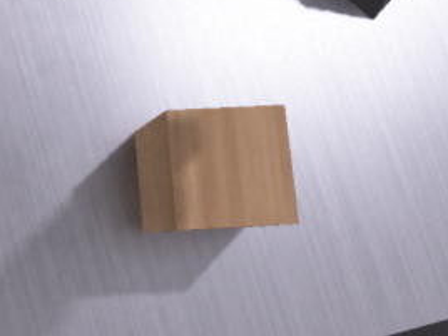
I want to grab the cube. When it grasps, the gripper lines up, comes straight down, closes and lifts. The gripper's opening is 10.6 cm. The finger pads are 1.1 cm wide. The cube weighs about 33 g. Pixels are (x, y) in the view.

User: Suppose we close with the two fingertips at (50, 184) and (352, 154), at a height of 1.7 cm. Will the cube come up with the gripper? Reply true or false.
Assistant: true
